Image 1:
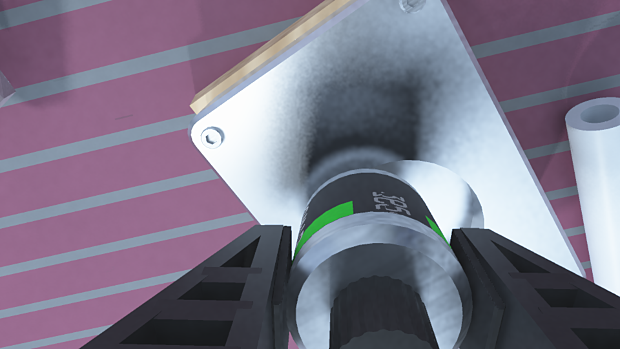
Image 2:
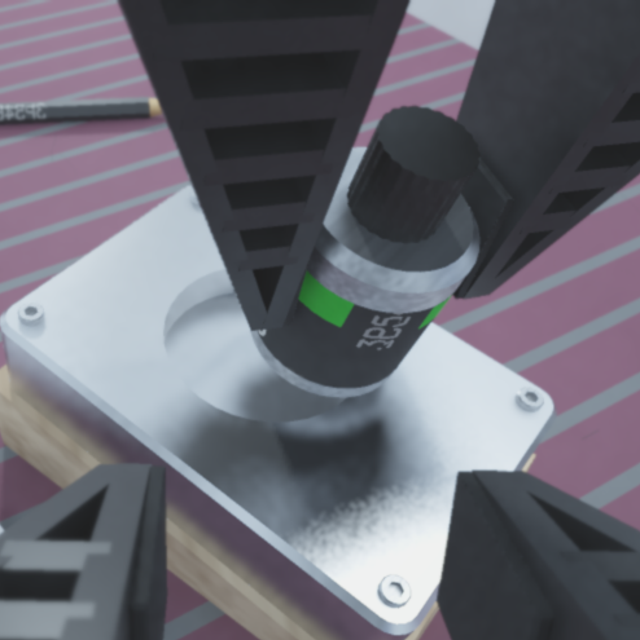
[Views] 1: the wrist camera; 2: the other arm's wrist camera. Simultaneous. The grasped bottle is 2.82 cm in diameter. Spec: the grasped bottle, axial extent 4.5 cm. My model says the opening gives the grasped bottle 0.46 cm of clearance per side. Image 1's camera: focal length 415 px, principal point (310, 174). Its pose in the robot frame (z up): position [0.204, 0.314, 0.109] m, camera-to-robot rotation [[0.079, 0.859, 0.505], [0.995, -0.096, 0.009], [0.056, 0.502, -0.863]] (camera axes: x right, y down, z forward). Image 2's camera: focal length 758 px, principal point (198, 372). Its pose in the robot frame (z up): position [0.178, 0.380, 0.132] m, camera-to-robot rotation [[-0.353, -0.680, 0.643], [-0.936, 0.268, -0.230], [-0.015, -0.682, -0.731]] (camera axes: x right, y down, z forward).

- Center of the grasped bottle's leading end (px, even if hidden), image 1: (364, 227)
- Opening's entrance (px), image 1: (402, 234)
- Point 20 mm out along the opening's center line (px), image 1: (421, 291)
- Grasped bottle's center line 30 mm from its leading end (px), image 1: (376, 305)
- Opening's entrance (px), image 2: (264, 337)
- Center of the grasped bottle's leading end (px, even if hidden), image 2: (322, 334)
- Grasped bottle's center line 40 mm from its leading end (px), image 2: (412, 171)
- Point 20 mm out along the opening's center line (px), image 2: (285, 258)
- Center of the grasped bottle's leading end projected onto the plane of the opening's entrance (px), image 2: (318, 345)
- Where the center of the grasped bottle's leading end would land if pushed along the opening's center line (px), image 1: (363, 220)

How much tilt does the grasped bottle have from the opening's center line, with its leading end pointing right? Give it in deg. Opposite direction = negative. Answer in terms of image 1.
0

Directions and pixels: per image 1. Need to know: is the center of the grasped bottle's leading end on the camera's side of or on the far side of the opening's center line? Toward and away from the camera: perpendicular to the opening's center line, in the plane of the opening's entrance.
Camera's side

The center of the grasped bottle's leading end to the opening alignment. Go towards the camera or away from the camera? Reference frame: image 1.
Away

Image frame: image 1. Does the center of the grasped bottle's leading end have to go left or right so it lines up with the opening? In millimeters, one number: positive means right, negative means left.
8

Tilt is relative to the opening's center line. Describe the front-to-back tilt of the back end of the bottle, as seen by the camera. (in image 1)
Leaning toward the camera

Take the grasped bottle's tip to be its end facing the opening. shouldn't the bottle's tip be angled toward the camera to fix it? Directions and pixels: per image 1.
yes
